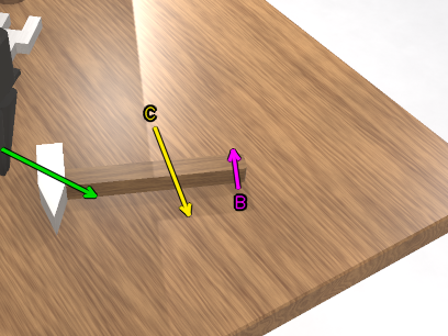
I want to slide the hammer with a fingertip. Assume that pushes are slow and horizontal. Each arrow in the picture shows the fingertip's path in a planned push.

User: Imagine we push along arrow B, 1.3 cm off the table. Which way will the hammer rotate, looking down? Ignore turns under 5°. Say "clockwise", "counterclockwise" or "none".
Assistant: counterclockwise
